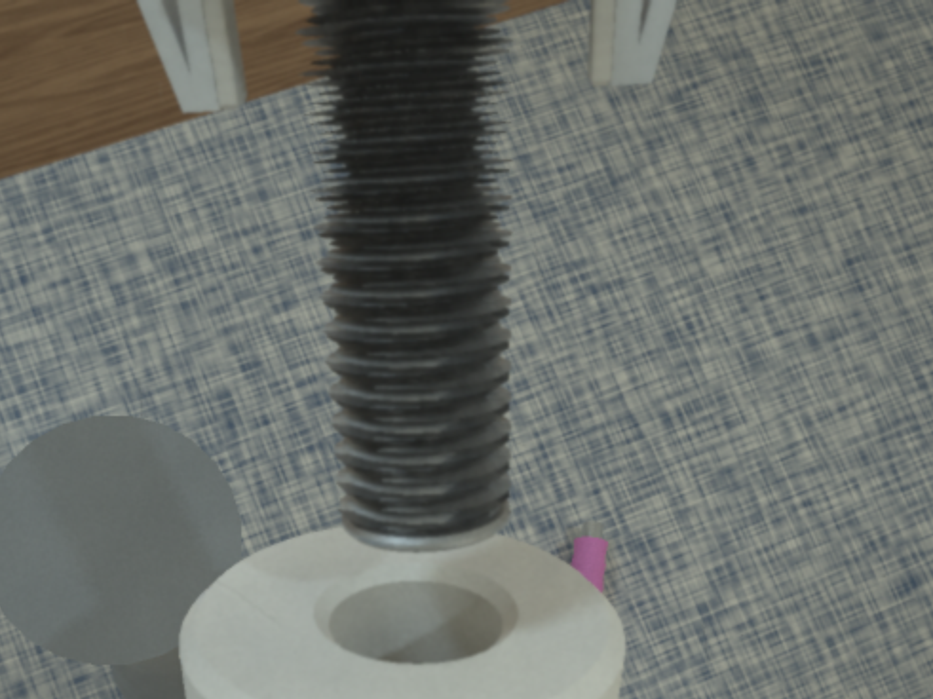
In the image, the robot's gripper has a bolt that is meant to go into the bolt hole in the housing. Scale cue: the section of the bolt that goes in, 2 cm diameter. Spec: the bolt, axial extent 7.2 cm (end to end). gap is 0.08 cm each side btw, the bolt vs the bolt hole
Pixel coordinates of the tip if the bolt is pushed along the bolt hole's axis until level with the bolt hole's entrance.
[424, 613]

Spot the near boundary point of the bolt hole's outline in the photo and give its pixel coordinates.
[415, 655]

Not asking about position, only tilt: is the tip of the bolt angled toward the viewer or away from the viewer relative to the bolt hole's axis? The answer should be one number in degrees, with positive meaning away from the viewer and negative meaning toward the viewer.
-3

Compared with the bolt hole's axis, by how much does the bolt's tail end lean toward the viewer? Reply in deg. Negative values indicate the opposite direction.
-3

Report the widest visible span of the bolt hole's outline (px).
175 px

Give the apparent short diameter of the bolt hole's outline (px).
87 px

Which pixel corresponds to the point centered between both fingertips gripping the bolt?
[412, 94]

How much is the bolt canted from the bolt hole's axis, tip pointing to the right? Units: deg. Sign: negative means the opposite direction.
3

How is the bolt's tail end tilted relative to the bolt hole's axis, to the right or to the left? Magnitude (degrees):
left, 3°

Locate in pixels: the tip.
[425, 521]

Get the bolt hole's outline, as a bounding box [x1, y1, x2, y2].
[328, 569, 503, 655]

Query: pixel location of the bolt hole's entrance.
[415, 609]

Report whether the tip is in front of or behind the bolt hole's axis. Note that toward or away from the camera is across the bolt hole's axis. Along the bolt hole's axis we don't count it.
in front

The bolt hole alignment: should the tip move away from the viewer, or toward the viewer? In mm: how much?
away, 1 mm

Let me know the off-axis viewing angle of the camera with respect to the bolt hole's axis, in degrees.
60°
